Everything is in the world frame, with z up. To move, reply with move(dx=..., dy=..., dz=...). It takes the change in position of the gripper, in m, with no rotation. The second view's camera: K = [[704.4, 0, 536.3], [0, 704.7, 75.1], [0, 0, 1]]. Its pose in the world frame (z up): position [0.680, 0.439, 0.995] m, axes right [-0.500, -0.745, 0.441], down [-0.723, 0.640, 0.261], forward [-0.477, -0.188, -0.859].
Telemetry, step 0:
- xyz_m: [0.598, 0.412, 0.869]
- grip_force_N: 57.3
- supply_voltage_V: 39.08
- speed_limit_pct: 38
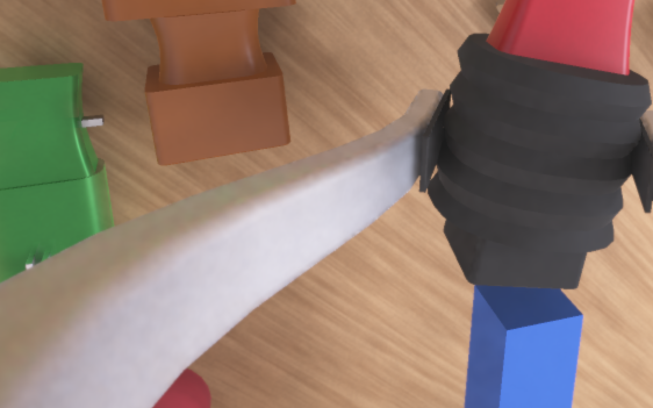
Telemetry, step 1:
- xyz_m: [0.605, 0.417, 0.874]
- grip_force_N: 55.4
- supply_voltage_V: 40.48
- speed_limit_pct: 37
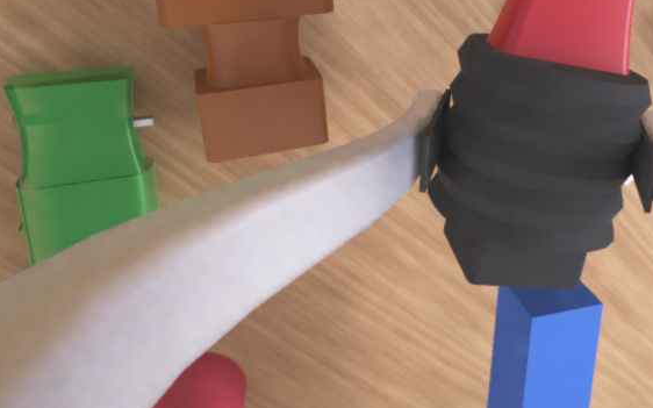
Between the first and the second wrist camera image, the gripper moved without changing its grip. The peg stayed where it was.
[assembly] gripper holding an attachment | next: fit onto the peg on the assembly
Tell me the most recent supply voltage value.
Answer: 40.48 V
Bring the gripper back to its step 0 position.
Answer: move(dx=-0.007, dy=-0.005, dz=-0.005)
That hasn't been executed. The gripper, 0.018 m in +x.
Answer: move(dx=0.018, dy=0.000, dz=0.000)
